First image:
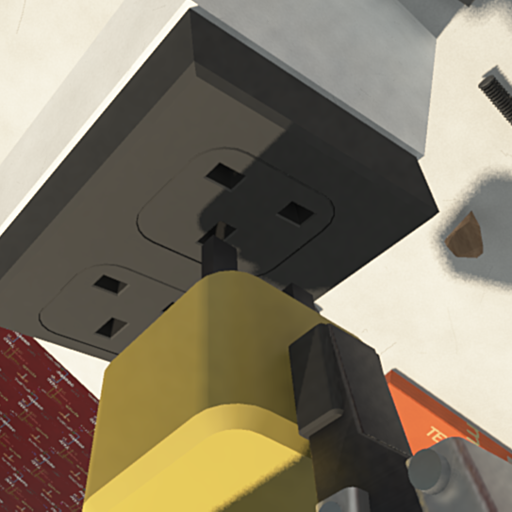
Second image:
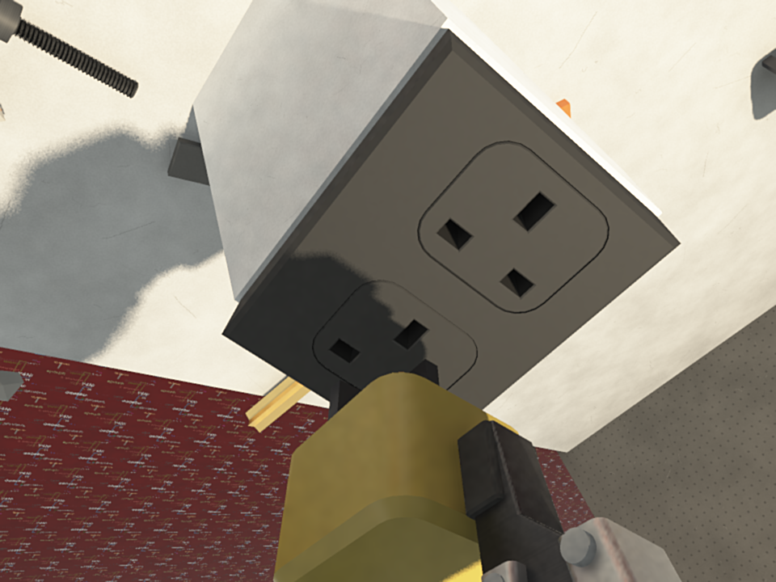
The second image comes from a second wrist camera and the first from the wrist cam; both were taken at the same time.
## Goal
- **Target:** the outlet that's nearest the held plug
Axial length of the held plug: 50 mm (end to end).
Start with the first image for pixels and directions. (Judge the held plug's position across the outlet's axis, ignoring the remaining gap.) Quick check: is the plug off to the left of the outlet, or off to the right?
It's off to the left.
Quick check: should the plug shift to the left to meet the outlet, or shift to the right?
It should shift to the right.
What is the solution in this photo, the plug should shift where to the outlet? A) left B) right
B
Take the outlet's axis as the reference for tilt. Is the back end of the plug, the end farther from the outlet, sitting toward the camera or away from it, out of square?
Toward the camera
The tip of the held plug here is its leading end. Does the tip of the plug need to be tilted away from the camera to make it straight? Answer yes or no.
no
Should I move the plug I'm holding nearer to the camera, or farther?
I should move it nearer.
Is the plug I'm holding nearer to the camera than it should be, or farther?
It's farther than it should be.
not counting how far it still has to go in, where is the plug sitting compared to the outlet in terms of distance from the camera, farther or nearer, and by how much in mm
farther, 3.0 mm
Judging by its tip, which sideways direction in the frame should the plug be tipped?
Left
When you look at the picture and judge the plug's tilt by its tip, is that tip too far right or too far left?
The tip is too far right.
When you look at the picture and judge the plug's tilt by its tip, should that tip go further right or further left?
The tip should go further left.
